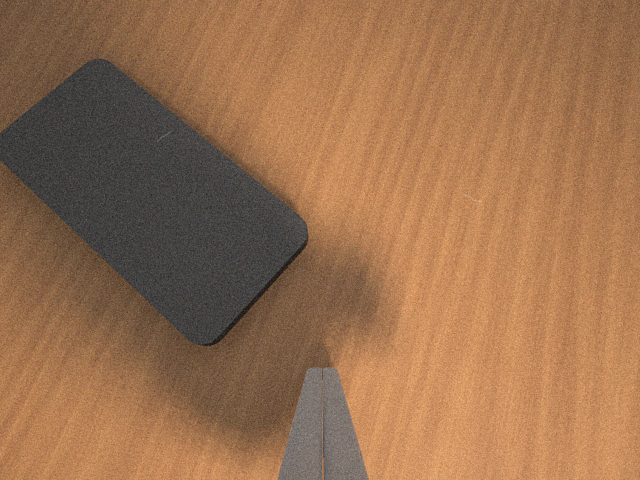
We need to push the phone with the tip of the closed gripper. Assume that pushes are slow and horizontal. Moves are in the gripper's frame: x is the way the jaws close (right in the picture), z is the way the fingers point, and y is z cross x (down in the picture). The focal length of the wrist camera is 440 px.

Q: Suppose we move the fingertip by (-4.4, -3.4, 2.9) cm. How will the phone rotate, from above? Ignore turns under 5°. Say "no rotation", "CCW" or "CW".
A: no rotation
